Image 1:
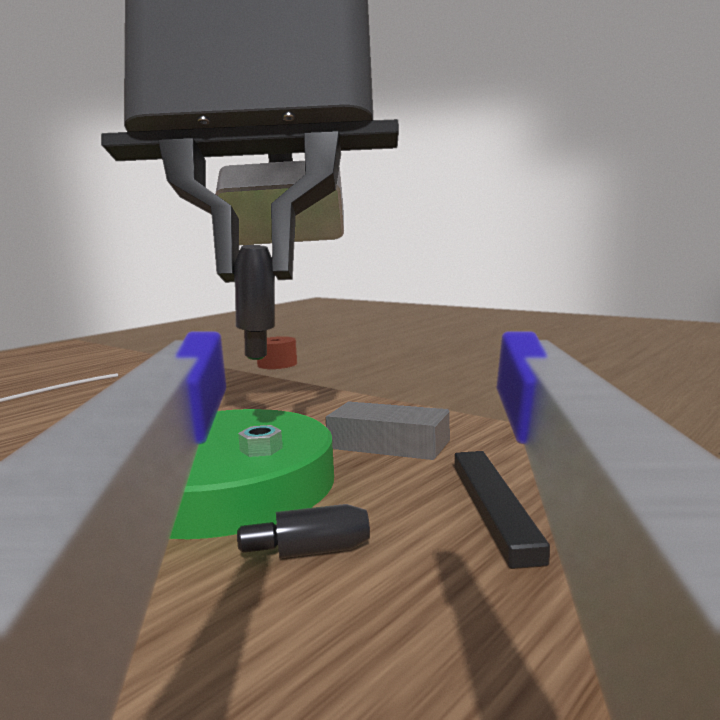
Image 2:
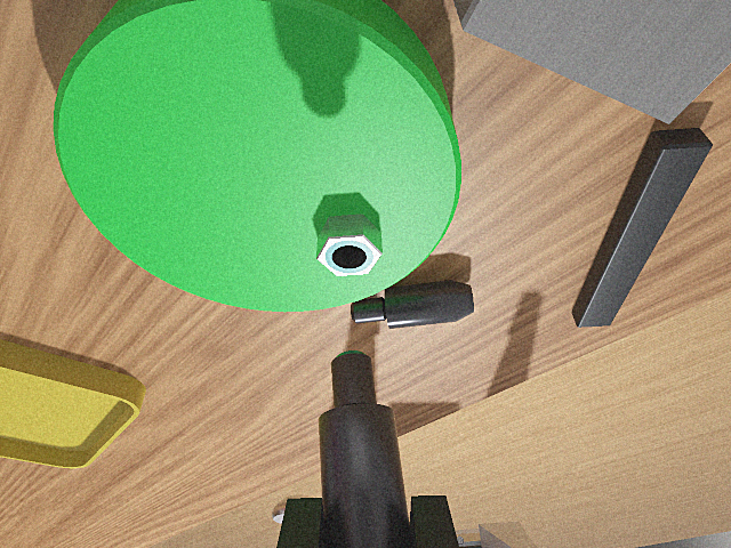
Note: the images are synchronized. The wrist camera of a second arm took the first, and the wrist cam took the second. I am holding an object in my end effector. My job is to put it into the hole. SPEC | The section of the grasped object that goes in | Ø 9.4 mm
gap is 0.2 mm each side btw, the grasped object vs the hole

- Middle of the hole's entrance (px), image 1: (259, 431)
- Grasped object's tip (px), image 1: (255, 357)
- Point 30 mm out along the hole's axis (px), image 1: (254, 363)
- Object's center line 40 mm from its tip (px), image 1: (254, 263)
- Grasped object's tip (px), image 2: (350, 356)
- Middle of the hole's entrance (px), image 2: (349, 257)
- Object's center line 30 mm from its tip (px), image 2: (363, 498)
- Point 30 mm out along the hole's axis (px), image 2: (348, 351)
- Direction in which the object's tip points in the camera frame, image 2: [-0.10, -0.82, 0.56]
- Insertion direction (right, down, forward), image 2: [-0.02, -0.76, 0.65]
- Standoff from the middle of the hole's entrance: 32 mm
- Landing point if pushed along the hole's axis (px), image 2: (351, 253)
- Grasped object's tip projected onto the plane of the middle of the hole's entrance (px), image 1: (261, 430)
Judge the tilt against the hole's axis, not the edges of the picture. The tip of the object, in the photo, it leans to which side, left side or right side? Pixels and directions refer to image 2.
left
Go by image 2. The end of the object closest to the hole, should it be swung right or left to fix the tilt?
It should be swung right.
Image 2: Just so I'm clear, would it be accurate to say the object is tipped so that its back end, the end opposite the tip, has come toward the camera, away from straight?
No
